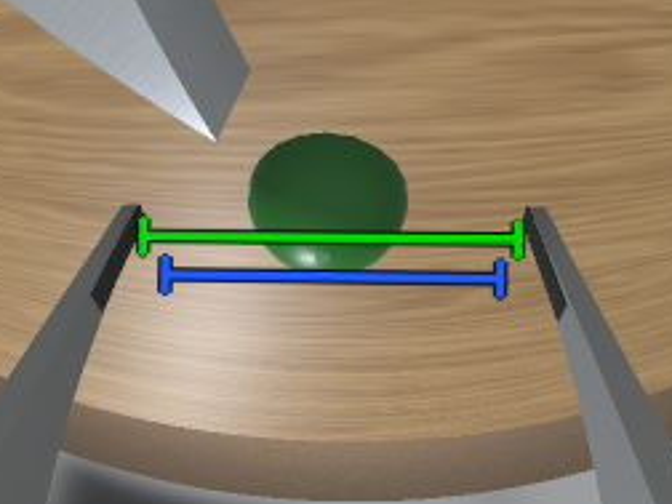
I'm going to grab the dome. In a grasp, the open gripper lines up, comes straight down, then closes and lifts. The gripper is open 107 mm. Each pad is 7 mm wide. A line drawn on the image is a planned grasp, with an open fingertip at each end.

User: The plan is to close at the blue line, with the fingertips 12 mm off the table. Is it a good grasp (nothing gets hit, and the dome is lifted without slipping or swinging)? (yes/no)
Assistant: no
